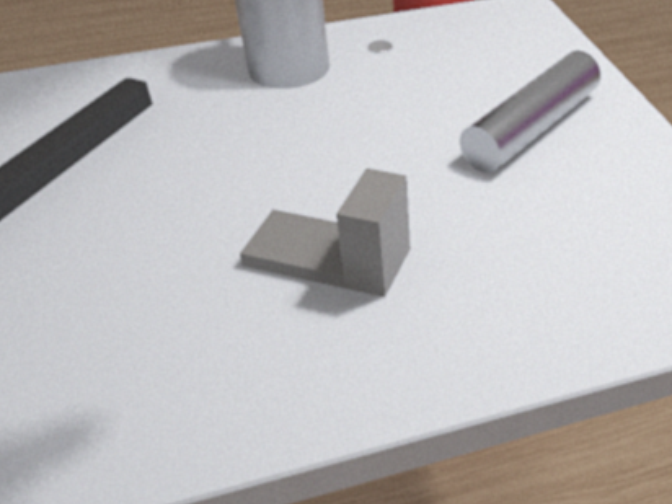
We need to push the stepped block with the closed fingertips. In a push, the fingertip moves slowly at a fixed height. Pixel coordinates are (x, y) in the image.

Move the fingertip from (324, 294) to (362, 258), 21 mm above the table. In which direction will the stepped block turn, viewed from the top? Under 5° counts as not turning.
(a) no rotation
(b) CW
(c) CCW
c
